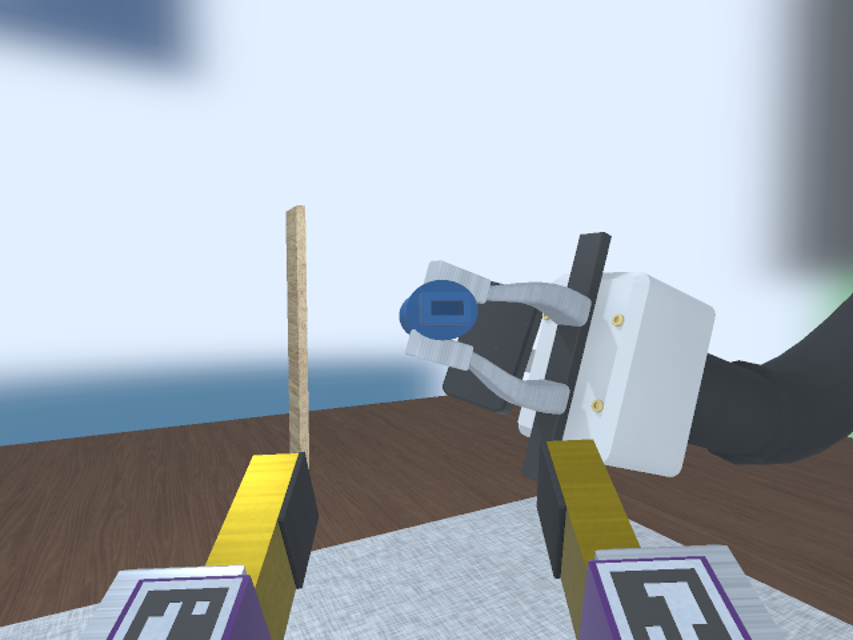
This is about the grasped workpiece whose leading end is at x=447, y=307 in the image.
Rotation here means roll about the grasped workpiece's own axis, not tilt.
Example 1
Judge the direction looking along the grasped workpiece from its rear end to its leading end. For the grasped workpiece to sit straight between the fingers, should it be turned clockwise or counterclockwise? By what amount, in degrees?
16.0° counterclockwise
